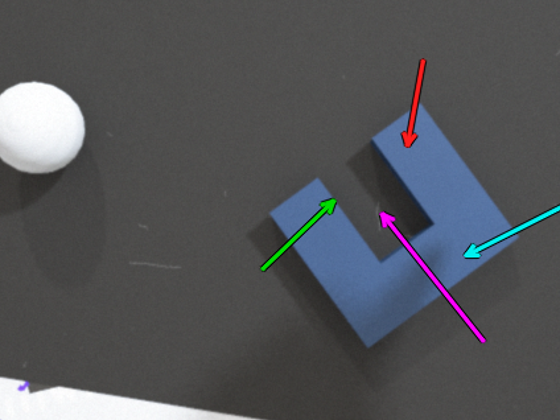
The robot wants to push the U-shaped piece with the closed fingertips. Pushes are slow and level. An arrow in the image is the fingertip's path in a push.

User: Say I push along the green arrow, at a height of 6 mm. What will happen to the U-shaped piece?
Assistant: It slides, and turns clockwise by about 25° (seen from above).
